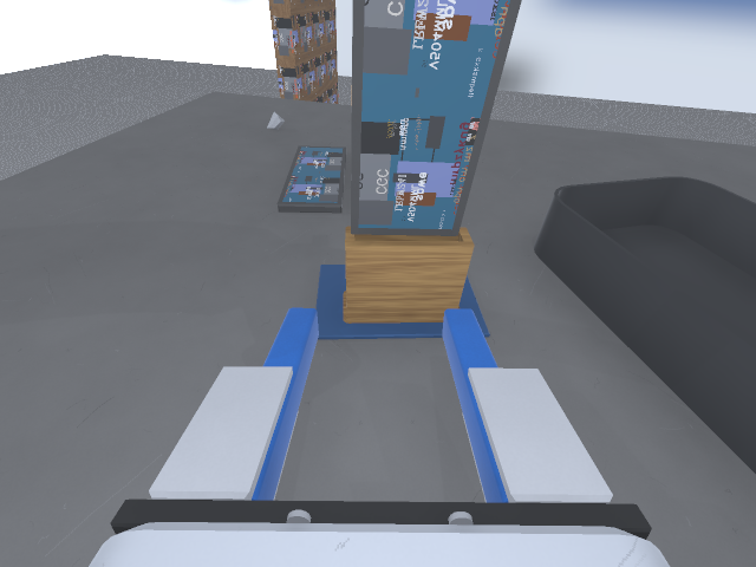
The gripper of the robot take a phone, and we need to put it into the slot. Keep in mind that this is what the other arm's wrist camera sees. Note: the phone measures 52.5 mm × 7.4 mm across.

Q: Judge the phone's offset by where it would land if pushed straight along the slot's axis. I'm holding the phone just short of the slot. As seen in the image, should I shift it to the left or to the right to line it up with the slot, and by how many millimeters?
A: To the right, 3 mm

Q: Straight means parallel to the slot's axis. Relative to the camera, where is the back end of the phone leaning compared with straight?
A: Toward the camera

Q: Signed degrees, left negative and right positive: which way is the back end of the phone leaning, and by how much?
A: +2°
